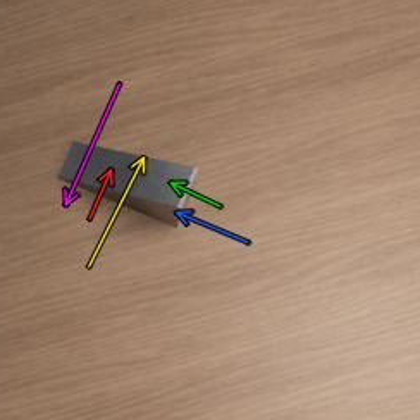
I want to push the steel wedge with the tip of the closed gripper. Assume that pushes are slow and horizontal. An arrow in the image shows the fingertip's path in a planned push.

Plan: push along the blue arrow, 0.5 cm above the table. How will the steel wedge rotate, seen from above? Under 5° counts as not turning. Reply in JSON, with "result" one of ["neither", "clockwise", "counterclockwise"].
{"result": "neither"}
